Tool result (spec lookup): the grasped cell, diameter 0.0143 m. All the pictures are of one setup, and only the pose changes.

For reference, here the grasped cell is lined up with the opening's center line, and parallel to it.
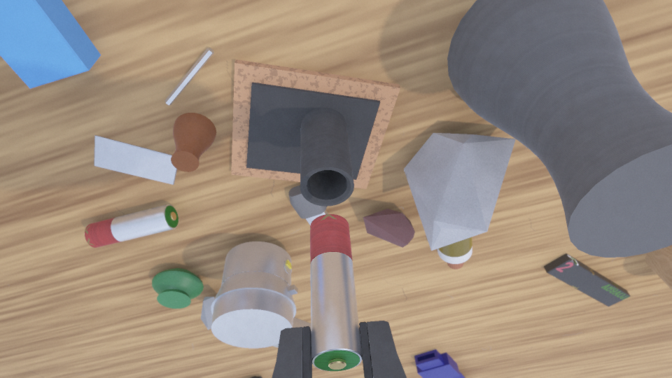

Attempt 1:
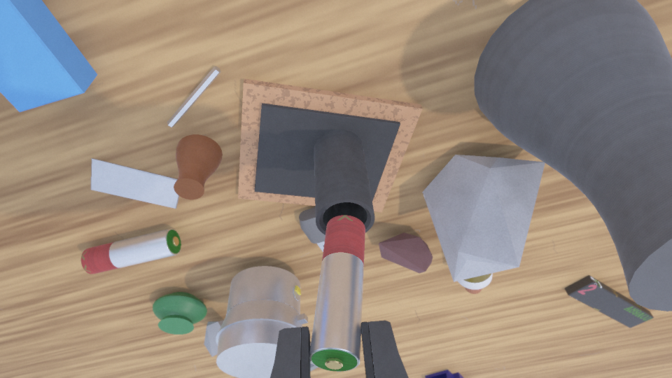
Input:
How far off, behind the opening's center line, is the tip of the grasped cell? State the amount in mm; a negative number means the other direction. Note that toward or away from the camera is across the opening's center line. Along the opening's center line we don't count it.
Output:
2
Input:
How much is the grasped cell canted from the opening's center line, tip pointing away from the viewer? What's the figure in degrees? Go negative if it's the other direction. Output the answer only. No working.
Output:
2
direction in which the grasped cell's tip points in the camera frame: [0.08, -0.68, 0.73]

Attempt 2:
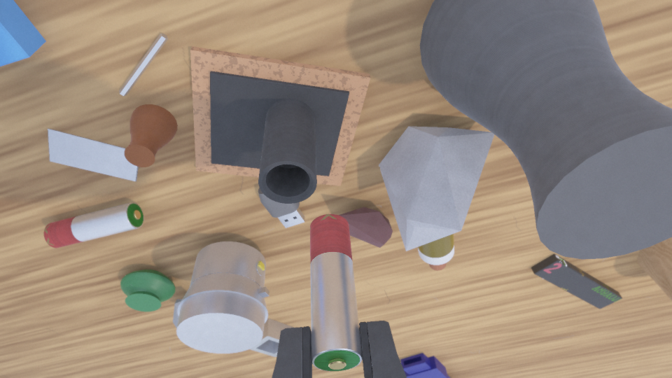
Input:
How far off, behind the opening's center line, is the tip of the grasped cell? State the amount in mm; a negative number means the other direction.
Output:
9
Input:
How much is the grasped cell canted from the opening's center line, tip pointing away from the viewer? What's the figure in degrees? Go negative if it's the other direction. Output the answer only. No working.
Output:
0
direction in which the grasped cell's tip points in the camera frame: [-0.05, -0.69, 0.72]

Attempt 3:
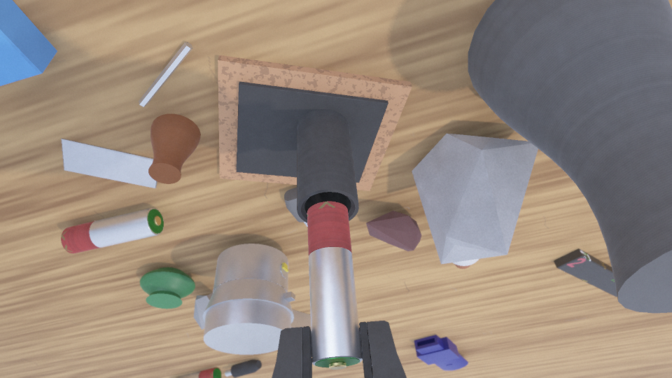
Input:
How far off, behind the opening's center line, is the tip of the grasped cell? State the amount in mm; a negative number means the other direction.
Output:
0
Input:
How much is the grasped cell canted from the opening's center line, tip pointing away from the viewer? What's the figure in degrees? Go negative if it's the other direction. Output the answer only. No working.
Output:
-7
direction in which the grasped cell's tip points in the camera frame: [-0.07, -0.83, 0.55]

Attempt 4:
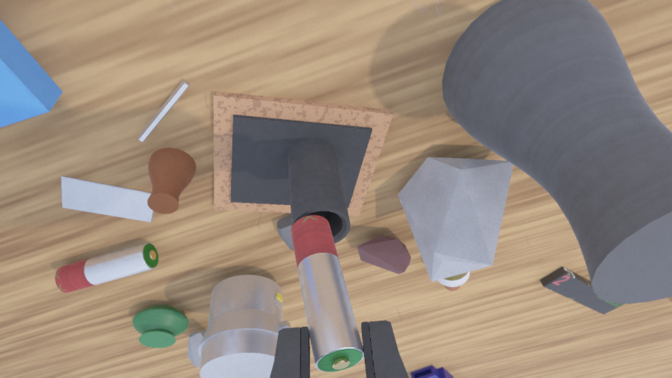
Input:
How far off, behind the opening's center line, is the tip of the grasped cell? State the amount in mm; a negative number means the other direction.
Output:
-2
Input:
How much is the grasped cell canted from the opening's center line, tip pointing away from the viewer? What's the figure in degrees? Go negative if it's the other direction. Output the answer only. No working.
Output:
0
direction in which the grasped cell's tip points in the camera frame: [-0.21, -0.68, 0.70]

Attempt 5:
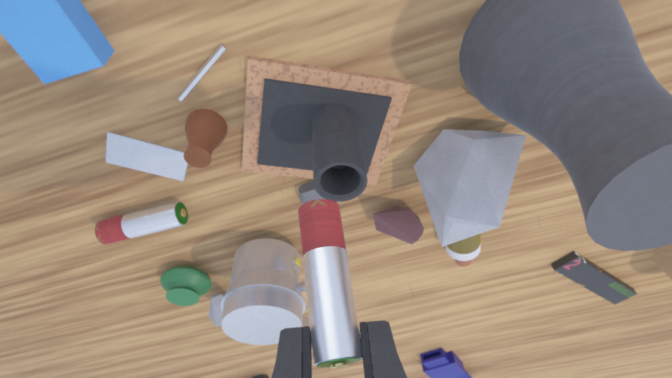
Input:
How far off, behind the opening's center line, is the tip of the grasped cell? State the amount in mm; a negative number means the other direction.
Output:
-11
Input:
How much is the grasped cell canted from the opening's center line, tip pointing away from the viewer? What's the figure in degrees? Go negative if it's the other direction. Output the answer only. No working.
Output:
-17
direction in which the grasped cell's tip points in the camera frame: [-0.14, -0.86, 0.49]

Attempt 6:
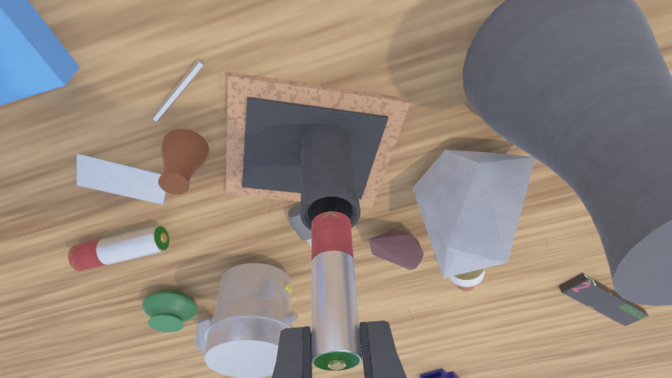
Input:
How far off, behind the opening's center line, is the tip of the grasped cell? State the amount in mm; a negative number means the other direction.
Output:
3
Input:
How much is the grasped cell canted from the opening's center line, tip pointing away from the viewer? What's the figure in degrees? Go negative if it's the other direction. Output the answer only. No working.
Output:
-2
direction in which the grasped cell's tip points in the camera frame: [-0.04, -0.72, 0.69]
